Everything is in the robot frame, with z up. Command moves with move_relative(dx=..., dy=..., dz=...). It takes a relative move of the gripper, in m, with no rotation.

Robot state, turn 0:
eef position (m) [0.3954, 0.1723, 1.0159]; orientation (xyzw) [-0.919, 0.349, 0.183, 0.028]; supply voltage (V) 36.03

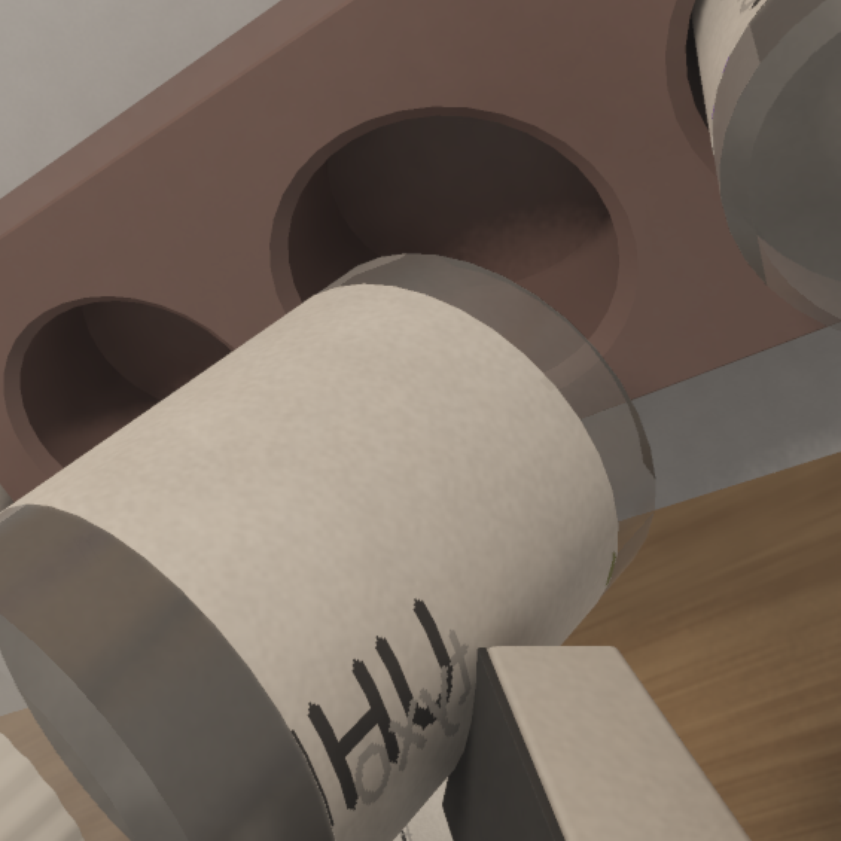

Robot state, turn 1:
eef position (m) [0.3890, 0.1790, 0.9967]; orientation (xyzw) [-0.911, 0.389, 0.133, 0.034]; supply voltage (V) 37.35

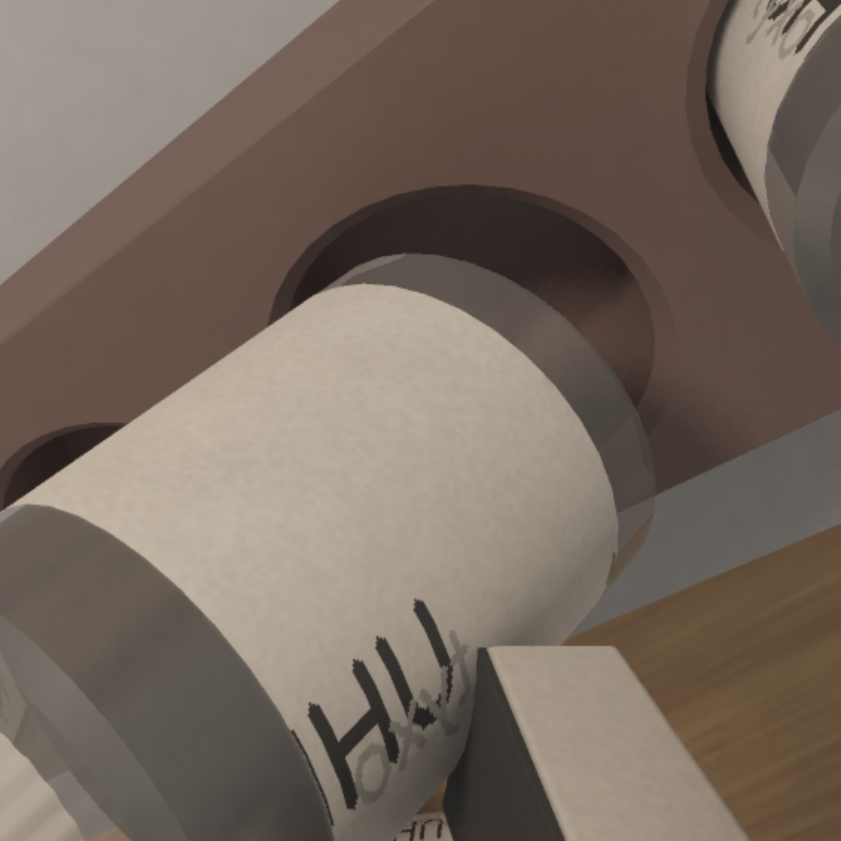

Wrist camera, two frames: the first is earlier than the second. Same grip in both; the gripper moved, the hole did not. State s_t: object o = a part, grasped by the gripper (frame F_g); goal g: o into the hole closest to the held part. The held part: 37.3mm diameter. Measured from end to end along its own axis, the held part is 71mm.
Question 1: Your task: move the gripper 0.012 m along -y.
move_relative(dx=0.0000, dy=-0.0120, dz=0.0000)
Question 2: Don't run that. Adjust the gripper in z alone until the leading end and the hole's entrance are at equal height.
move_relative(dx=0.0000, dy=0.0000, dz=-0.0179)
